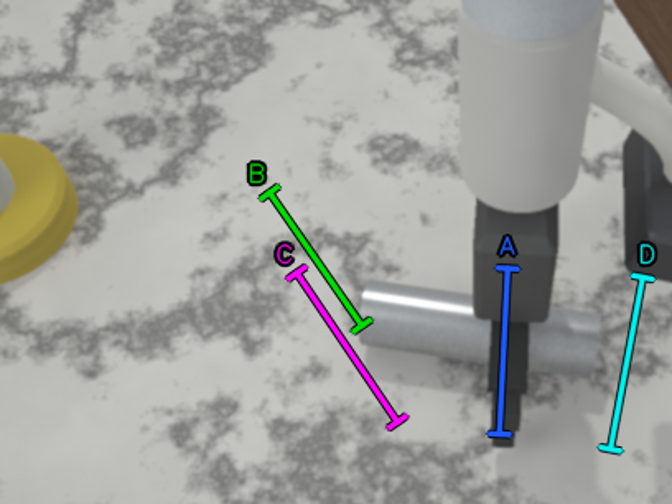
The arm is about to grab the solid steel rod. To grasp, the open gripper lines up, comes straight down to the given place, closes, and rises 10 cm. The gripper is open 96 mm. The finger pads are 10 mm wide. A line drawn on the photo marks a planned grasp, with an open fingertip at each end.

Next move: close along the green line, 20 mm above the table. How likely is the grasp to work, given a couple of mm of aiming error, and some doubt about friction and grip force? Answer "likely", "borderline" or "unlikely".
unlikely
